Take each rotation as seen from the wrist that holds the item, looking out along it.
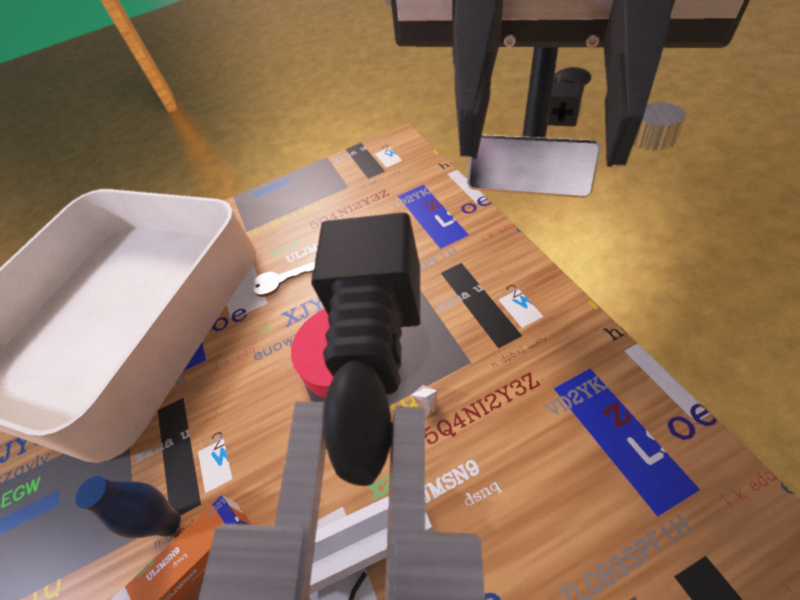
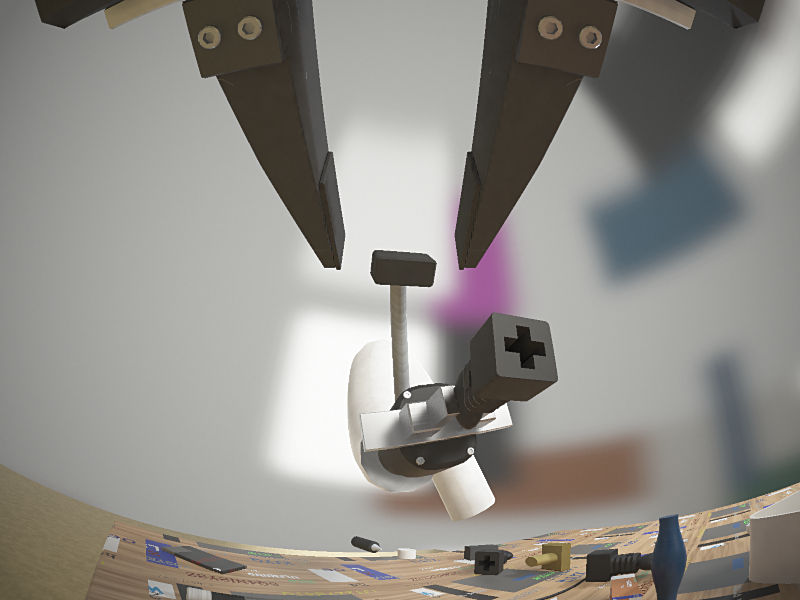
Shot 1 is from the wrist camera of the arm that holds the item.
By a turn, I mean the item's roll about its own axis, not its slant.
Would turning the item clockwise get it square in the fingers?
Yes
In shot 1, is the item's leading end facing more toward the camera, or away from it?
Away
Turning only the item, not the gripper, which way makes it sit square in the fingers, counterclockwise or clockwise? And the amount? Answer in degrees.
14 deg clockwise
